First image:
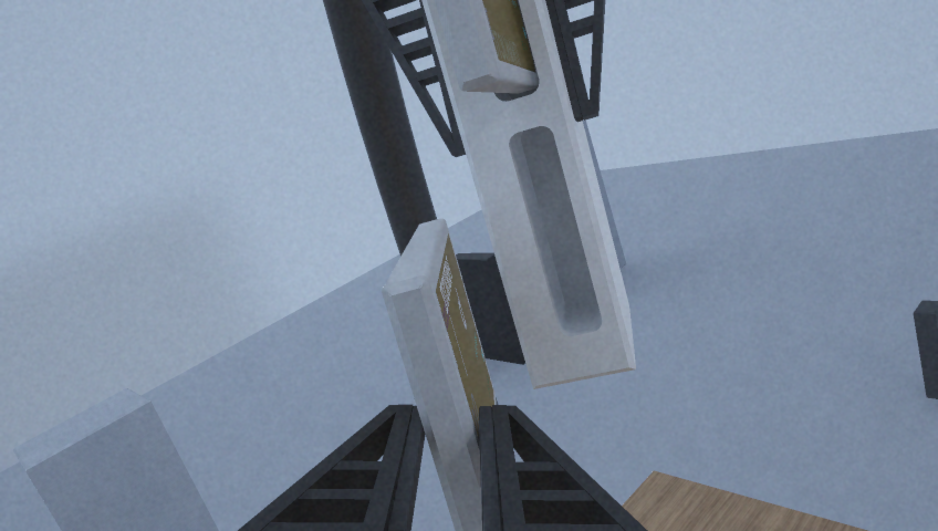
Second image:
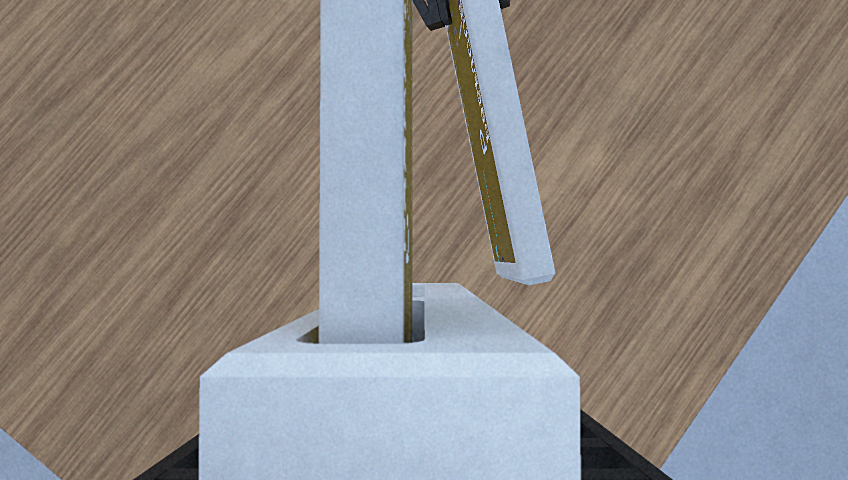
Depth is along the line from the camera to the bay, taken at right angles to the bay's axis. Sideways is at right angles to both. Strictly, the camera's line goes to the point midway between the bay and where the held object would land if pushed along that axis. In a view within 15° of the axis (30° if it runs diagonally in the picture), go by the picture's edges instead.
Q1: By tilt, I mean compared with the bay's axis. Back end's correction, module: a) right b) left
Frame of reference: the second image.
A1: a

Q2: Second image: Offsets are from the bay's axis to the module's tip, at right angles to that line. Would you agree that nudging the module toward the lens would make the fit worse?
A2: No

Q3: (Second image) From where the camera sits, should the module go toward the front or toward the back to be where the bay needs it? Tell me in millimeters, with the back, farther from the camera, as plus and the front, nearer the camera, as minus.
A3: -15 mm

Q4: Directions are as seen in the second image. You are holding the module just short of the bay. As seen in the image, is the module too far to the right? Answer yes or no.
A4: Yes

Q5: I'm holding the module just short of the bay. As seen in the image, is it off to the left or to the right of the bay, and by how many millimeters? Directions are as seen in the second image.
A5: To the right, 29 mm
